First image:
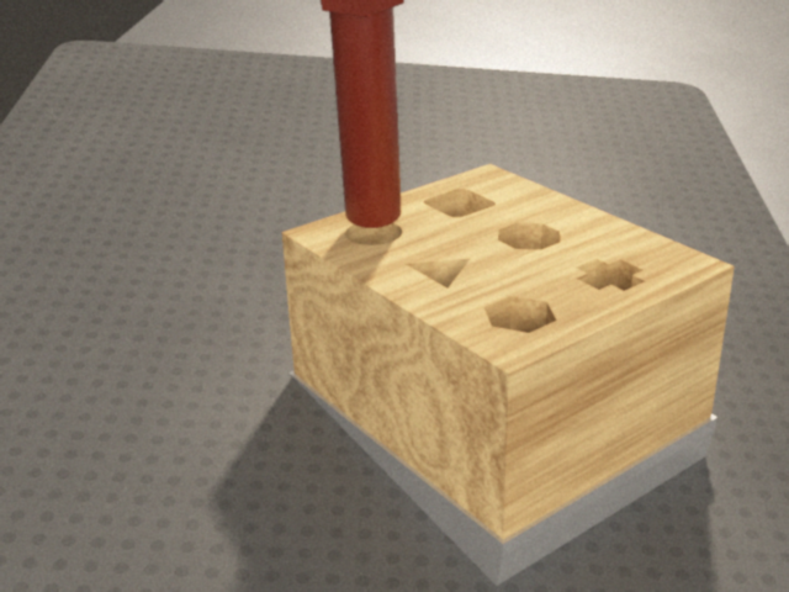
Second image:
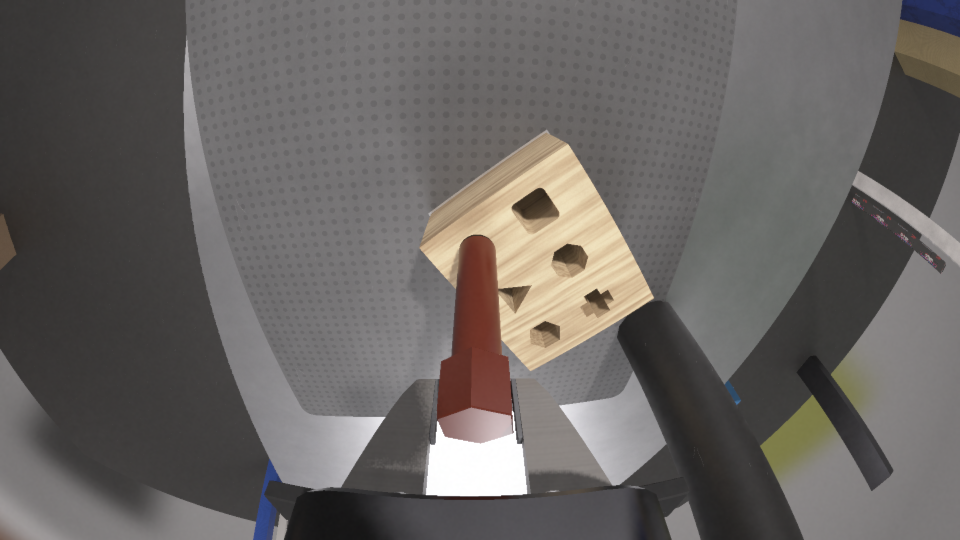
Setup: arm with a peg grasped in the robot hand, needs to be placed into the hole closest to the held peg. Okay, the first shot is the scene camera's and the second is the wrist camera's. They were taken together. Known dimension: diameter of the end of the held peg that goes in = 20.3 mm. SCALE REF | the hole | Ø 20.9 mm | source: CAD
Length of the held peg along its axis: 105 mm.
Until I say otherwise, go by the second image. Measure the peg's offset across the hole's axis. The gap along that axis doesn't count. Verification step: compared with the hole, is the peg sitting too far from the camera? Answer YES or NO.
NO
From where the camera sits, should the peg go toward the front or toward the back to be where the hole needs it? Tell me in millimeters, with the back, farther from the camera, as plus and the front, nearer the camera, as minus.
+3.0 mm
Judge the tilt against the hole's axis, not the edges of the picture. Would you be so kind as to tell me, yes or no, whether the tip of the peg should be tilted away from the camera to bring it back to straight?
Yes
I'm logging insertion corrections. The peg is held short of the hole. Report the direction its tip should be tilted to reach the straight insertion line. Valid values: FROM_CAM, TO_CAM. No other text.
FROM_CAM
